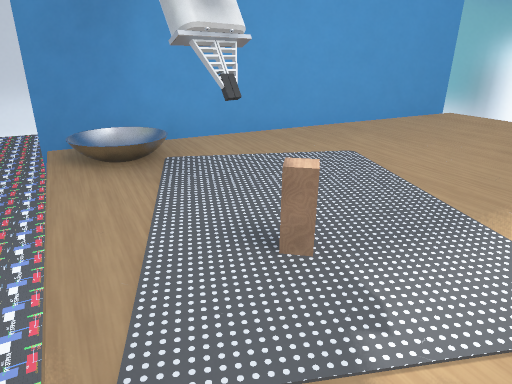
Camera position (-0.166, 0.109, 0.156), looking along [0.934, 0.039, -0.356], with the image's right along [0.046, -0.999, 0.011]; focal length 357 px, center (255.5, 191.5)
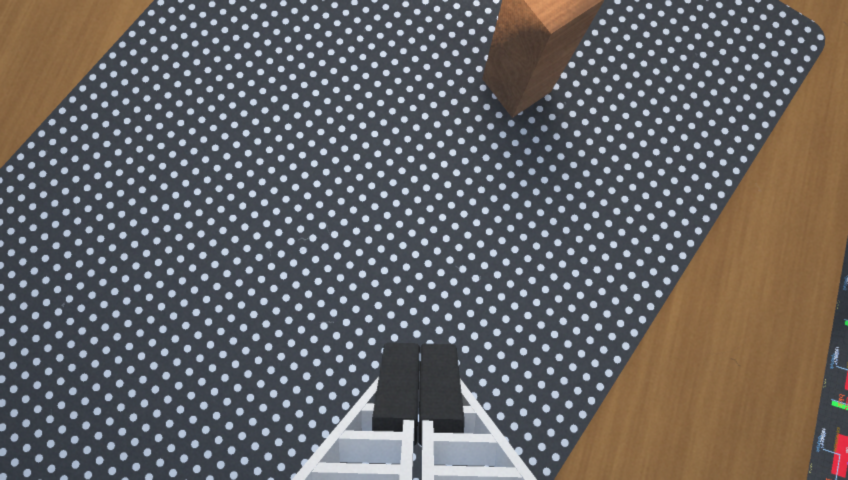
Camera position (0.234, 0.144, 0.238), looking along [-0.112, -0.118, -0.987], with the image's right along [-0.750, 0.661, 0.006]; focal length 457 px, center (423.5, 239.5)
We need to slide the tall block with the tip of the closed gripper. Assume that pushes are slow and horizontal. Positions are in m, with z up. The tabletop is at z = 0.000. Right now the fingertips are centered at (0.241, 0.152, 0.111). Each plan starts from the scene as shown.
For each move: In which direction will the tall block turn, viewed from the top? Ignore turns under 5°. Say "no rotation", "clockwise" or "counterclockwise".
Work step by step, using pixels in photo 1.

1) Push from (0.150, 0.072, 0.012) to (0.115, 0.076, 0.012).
Center of mass: (299, 206)
Path: (307, 215) to (306, 232)
Looking along the push, its line passes 0.008 m left of the center of mass.
Pushing on the left turns it clockwise.
Answer: clockwise

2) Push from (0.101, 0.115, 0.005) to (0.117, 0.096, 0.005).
Center of mass: (299, 206)
Path: (261, 245) to (283, 237)
Looking along the push, its line passes 0.013 m left of the center of mass.
Pushing on the left turns it clockwise.
Answer: clockwise
